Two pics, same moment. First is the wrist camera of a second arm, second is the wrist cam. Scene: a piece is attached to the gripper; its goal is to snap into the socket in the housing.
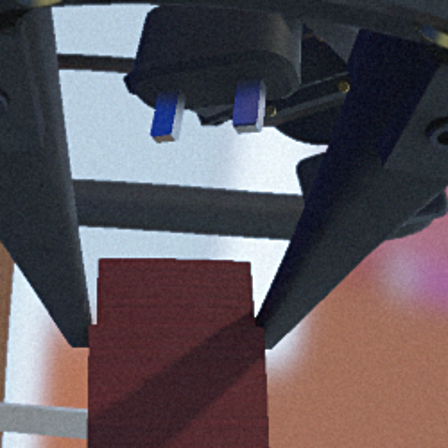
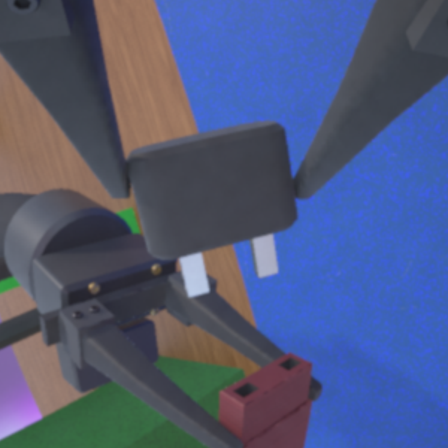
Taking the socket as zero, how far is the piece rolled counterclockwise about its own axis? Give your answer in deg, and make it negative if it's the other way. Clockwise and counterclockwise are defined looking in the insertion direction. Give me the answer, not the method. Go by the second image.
-29.6
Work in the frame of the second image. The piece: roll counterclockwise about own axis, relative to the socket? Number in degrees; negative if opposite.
-29.6
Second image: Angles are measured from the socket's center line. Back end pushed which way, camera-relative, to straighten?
Away from the camera.
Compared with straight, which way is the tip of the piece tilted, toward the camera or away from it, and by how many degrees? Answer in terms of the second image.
Away from the camera, 3.8°
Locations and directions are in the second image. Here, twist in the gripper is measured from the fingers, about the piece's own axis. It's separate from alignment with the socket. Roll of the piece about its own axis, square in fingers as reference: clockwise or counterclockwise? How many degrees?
counterclockwise, 8.9 deg
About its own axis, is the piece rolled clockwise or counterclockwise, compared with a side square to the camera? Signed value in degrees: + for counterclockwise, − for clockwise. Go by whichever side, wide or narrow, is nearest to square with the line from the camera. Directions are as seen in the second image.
11.0
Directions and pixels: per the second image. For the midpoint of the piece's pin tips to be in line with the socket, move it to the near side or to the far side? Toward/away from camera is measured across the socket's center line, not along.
near side
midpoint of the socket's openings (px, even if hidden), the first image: (173, 267)
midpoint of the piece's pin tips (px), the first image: (204, 133)
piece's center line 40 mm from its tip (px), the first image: (220, 26)
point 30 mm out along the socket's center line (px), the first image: (170, 165)
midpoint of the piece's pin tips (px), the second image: (232, 283)
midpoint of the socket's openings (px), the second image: (269, 376)
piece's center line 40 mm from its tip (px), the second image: (207, 154)
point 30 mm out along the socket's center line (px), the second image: (275, 294)
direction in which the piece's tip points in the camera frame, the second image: [0.21, 0.90, 0.38]
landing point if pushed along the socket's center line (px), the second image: (230, 371)
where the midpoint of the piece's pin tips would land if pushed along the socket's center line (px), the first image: (212, 248)
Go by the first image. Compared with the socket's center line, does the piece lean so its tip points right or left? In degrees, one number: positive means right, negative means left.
-10.3
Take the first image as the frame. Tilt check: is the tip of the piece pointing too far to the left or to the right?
left
